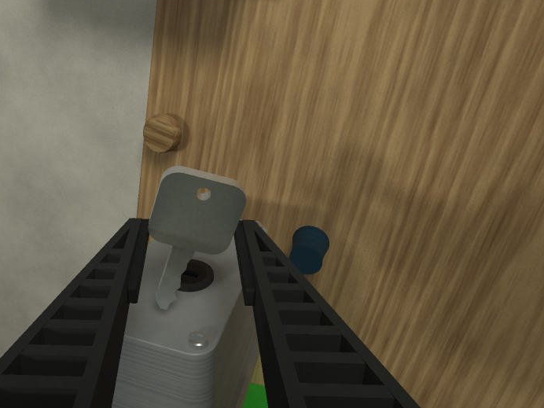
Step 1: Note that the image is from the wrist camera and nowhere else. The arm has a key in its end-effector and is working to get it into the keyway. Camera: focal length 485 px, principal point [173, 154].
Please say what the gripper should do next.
Swing the key's back end 16 deg to the left and 7 deg further from the camera, pivoting on its leading end. Turn it 20 deg clockwise, as seen from its back end. Move the key 8.7 mm to the right and 21.8 mm further from the camera. Then push it straight in.
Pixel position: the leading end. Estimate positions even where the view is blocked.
[163, 305]
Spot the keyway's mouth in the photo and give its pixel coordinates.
[188, 273]
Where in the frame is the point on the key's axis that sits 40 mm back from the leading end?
[198, 204]
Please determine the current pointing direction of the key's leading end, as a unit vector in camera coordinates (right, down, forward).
[-0.25, 0.85, 0.45]
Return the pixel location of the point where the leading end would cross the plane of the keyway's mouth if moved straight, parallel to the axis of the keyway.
[163, 313]
